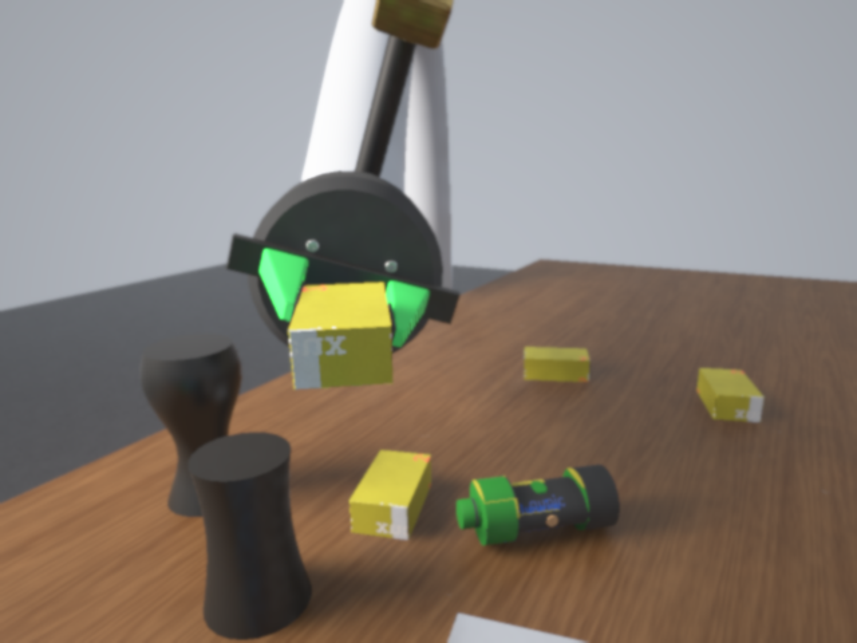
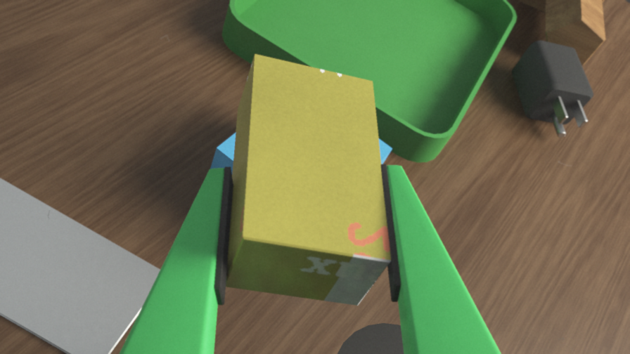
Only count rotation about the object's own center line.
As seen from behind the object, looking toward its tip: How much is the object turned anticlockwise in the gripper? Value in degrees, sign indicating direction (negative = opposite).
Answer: -18
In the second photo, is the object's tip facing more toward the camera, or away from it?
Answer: away
